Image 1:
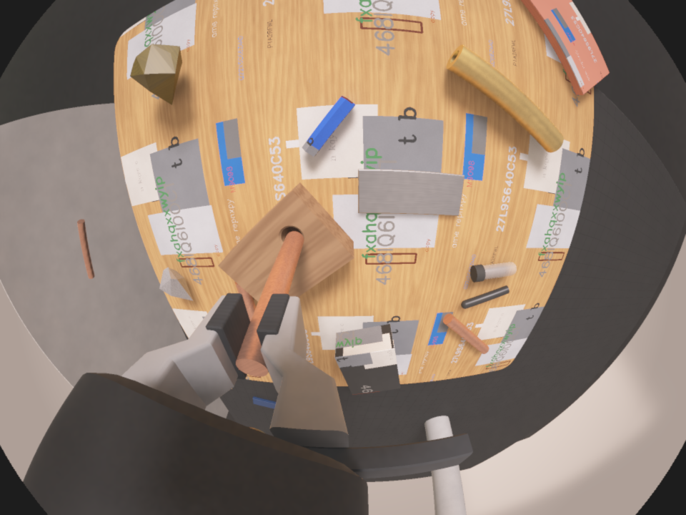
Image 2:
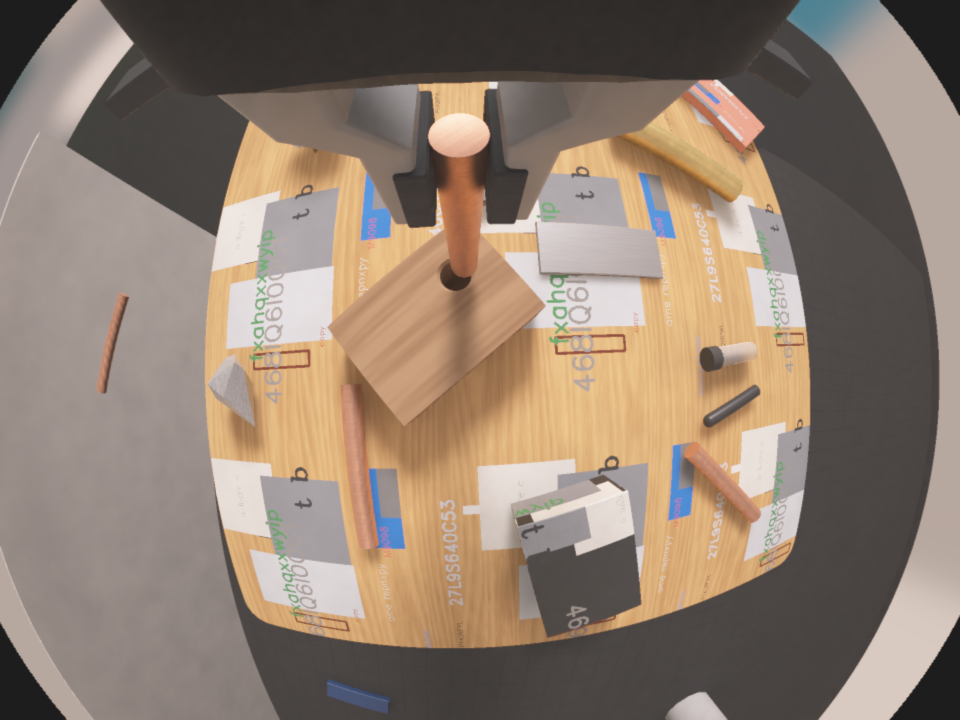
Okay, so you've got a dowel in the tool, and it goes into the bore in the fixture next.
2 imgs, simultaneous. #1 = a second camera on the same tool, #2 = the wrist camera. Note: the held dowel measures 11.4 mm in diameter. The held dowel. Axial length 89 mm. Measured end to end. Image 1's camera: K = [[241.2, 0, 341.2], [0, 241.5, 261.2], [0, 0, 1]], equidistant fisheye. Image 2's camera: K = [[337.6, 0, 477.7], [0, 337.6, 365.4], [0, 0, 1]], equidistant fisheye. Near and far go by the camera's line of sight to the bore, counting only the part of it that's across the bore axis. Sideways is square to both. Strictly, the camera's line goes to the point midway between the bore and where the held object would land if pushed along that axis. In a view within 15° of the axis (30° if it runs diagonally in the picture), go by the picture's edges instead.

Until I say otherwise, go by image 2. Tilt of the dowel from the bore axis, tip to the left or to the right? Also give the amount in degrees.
0°
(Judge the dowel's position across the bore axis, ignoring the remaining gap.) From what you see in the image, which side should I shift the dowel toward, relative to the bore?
The left
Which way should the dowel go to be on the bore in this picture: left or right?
left
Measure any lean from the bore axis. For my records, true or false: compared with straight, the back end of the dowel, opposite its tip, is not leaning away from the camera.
True
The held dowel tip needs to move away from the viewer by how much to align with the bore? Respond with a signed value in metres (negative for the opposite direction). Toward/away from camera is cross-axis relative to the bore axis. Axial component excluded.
-0.0017
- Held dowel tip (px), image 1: [294, 239]
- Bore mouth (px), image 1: [291, 237]
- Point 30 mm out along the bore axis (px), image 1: [279, 261]
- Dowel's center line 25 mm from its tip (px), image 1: [286, 262]
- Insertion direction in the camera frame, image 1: [0.03, -0.51, 0.86]
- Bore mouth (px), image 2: [455, 274]
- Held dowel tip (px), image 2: [464, 264]
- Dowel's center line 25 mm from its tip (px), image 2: [463, 245]
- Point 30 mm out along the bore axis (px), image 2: [451, 249]
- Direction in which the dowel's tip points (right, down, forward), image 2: [-0.03, 0.00, 1.00]
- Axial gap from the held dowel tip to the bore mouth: 0.0073 m
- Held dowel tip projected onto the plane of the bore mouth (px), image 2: [464, 270]
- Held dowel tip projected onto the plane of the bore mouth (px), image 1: [297, 234]
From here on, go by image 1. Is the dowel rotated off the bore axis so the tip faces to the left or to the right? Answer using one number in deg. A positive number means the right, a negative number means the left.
-2
